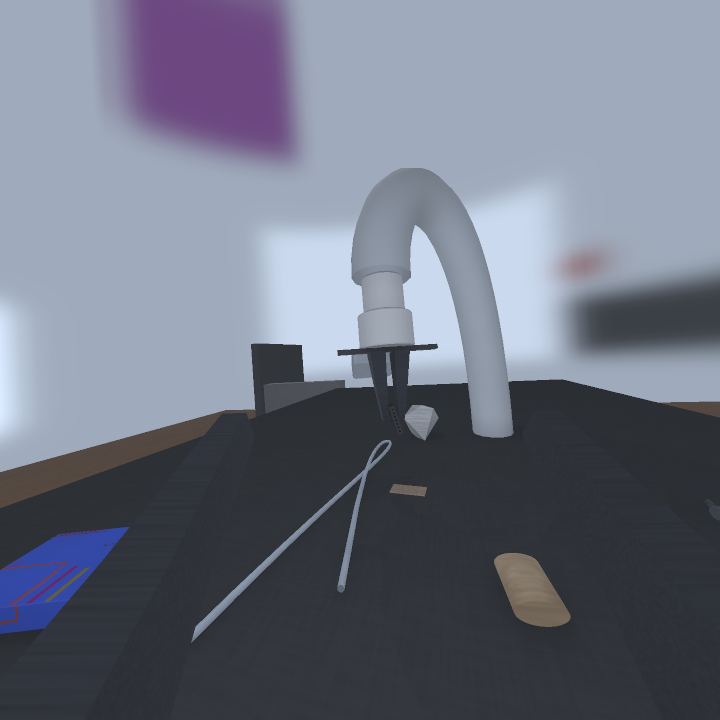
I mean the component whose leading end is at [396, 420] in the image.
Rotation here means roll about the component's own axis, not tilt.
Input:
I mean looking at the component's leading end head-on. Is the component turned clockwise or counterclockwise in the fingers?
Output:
Counterclockwise

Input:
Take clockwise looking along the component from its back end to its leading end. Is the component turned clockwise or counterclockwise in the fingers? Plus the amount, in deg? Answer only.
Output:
Clockwise, 14 degrees

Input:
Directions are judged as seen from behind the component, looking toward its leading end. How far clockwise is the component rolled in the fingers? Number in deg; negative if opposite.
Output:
14

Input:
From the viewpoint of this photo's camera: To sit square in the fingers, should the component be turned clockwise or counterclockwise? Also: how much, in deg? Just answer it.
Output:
Clockwise, 14 degrees
